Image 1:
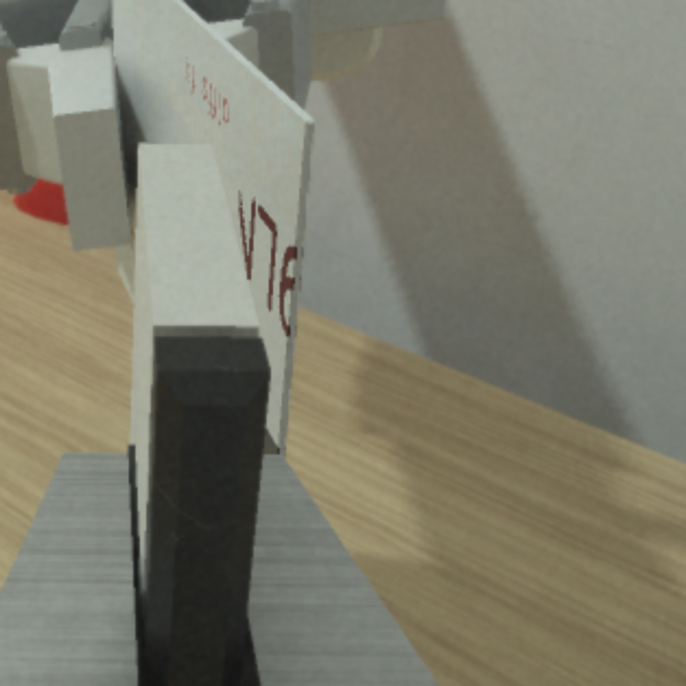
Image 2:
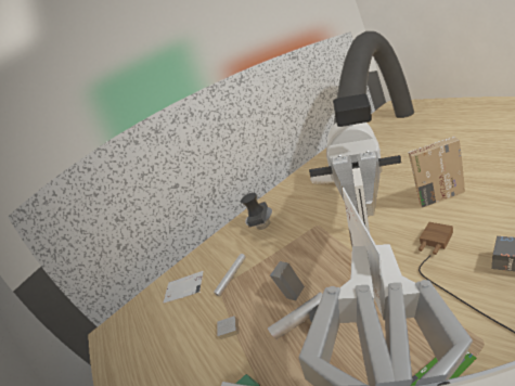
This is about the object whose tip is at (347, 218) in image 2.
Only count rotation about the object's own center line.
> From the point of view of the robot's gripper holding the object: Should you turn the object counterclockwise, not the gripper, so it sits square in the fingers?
No
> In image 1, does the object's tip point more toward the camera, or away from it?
Toward
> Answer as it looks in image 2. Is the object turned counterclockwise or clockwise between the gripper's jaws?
Counterclockwise
